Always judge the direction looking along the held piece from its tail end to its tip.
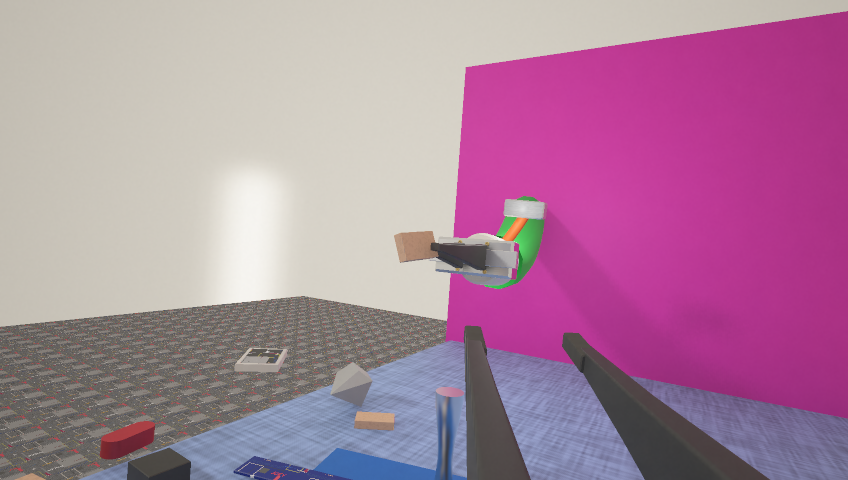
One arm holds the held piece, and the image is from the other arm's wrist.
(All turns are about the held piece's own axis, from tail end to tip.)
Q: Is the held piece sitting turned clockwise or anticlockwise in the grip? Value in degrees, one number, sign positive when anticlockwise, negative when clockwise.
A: -19
